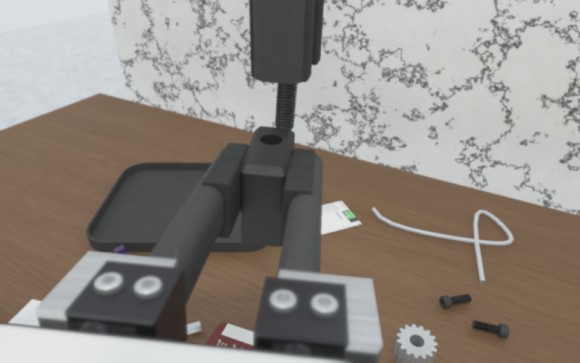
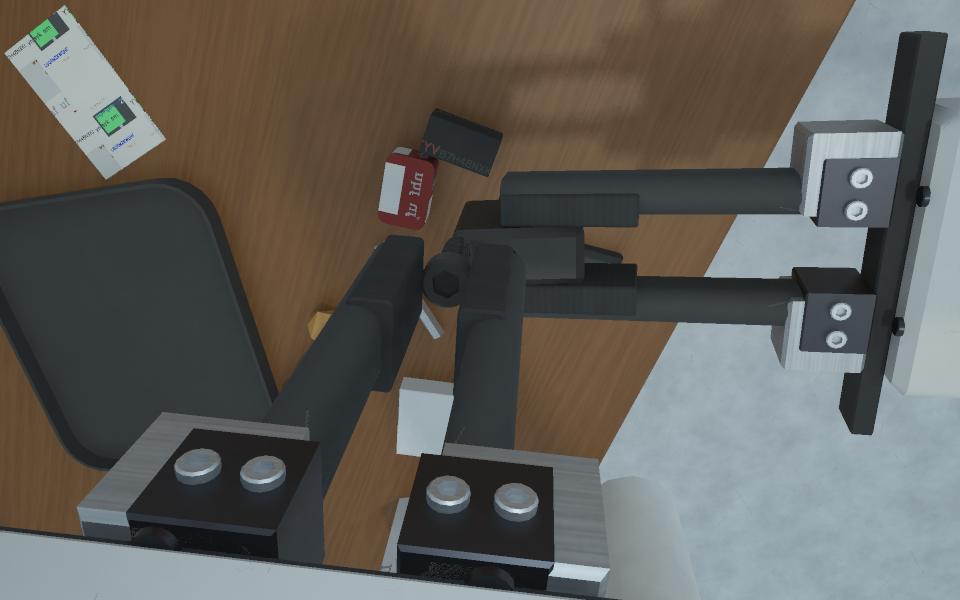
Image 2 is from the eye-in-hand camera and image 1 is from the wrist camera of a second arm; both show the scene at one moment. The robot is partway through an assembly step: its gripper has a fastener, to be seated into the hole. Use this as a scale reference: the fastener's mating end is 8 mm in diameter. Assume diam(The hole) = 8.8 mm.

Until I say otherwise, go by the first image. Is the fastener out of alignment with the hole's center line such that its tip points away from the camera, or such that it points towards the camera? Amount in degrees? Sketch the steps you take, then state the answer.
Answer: If it were straight, the fastener would be seen about 65° from end-on
It's seen about 64° from end-on
Its rear end leans 65 - 64 = 1° towards the camera, so its tip points away from the camera
=> 1° away
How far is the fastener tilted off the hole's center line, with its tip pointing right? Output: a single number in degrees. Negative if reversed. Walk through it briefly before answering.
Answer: Tip at [284, 126]
10 mm back along its center line: [286, 103]
If it were straight, that would be at [285, 103]
The difference has a component of 0.7 px right
At about 2.51 px/mm, that's 0.7 / 2.51 = 0.3 mm
Its rear end leans asin(0.3 / 10) = 2° that way, so its tip points left
=> -2
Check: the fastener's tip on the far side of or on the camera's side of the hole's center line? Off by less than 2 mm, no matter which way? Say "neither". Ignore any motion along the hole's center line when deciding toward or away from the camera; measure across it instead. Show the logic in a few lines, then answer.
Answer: The first image: tip at [284, 126], hole at [271, 139]
The second image: tip at [458, 249], hole at [502, 260]
Let g be the gap along the axis, d the offset away from the first image's camera, and s the offset to the right in the first image
s ≈ 5.1 mm
In the first image it looks 5.6 mm out along the axis: 0.89 g + 0.45 d - 0.01 s = 5.6
In the second image it looks -12.5 mm across the axis (right is positive): -0.96 d - 0.29 s = -12.5
Solving: g = 0.5 mm, d = 11.5 mm
=> Far side
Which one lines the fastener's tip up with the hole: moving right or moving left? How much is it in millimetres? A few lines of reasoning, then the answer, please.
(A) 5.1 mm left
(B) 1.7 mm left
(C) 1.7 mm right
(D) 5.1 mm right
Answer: Tip at [284, 126], hole at [271, 139]
Gap along the axis ≈ 0.5 mm
Pushed straight in, it lands at [284, 127]
Its miss has a component of 12.7 px right
Scale that way ≈ 2.5 px/mm
Offset = 12.7 / 2.5 = 5.1 mm
=> A
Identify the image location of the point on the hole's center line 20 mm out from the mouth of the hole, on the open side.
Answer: [272, 89]
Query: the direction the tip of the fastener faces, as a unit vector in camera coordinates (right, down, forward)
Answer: [-0.07, 0.83, 0.55]
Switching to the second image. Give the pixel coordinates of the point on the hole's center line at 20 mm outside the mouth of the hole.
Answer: [498, 287]
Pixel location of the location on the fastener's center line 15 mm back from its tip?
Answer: [452, 266]
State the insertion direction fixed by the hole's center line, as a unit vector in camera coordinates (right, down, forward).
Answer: [0.08, -0.39, 0.92]
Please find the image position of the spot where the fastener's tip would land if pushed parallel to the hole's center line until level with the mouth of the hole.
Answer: [458, 248]
